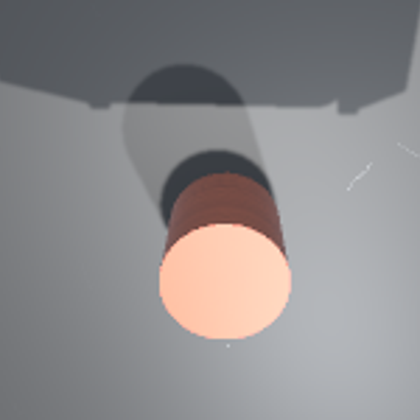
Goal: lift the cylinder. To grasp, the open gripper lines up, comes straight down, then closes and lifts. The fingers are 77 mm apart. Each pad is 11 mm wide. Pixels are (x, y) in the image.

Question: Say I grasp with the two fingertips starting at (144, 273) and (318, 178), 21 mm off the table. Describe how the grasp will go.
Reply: It's held firmly, and lifts cleanly.
